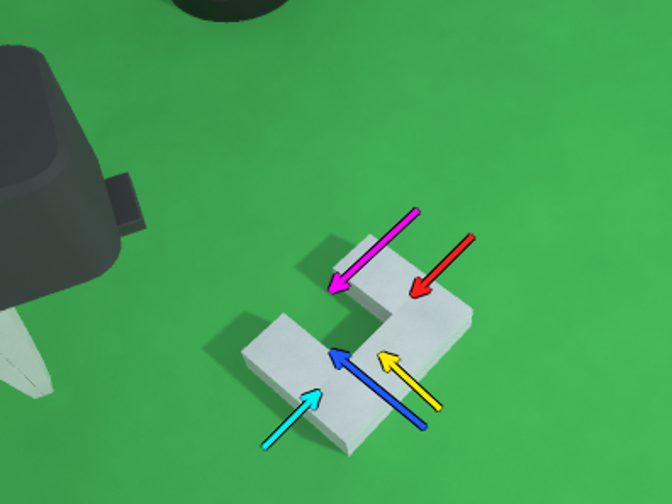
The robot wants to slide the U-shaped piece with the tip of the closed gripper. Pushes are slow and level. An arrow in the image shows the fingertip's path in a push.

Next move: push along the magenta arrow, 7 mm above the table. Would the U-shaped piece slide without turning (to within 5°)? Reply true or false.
false
